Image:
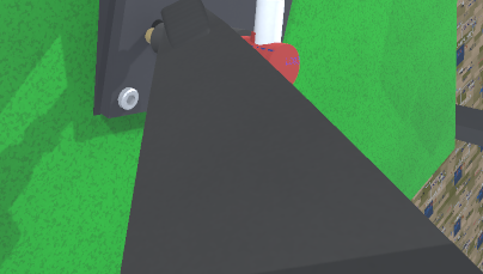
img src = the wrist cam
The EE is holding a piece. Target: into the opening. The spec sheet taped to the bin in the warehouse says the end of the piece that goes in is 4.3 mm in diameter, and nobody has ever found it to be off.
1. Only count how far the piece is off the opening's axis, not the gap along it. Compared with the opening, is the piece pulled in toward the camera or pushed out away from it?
Pulled in
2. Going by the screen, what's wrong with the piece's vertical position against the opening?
It's low
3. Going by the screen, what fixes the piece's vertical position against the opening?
Bring it higher
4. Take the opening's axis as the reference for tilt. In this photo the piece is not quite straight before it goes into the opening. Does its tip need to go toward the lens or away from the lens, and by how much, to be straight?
Toward the lens, 8°
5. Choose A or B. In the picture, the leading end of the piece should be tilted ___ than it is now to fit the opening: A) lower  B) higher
B
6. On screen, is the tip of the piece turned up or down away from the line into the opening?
down
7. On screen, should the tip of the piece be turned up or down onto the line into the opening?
up
